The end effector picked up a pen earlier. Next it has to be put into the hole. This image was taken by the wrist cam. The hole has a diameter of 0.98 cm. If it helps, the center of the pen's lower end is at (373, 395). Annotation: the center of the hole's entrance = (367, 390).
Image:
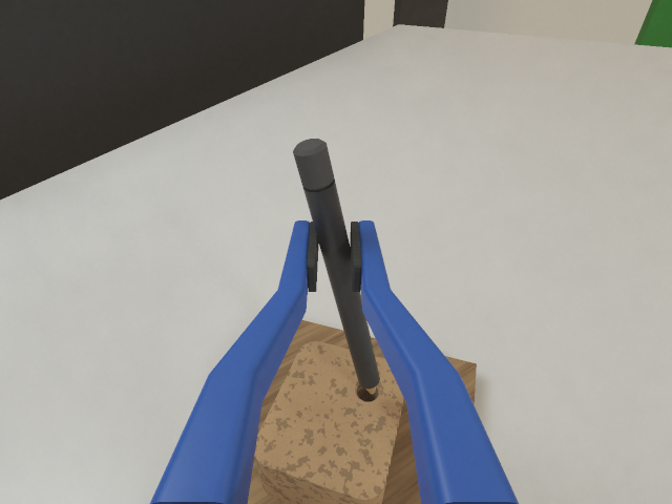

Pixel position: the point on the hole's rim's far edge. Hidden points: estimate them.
(368, 380)
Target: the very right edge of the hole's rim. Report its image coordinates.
(378, 392)
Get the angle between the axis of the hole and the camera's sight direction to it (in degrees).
33°
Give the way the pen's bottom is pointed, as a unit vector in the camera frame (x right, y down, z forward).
[0.20, 0.77, 0.60]
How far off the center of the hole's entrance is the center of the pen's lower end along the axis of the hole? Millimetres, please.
4.4 mm
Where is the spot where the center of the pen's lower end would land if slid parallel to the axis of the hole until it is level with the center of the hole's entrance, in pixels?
(372, 400)
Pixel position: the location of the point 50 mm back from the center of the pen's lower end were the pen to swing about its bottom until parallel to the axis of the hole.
(381, 313)
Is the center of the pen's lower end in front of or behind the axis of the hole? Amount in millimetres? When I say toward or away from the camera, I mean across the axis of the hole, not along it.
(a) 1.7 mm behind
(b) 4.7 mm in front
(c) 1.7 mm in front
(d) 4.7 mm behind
b
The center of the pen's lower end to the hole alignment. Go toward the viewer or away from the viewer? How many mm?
Away, 4.7 mm
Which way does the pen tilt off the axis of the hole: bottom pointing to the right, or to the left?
Right
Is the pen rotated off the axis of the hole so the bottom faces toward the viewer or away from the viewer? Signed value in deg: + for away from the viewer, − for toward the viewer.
2
